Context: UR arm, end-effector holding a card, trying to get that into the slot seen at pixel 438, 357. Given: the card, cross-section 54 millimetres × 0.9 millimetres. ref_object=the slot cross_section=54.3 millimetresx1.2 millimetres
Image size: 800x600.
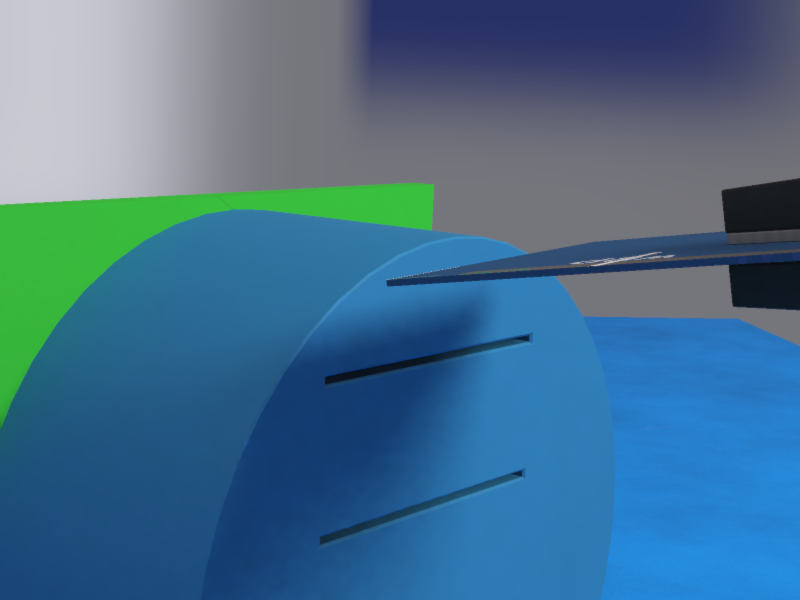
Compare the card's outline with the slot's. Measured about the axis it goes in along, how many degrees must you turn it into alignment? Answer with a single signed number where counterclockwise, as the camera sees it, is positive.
-2 degrees
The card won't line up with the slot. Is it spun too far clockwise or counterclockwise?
It's spun 2° too far counterclockwise.
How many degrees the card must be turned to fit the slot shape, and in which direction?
2° clockwise
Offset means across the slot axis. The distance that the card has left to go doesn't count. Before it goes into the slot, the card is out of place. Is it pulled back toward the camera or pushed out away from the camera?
Pulled back
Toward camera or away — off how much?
11.8 mm toward the camera.
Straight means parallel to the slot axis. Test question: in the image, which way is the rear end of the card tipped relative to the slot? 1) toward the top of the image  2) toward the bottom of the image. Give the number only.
1
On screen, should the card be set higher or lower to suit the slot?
lower
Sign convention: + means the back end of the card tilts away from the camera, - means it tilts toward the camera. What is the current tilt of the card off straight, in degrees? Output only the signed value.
-2
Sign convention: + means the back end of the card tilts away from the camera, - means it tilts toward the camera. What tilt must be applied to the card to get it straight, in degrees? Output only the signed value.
+2
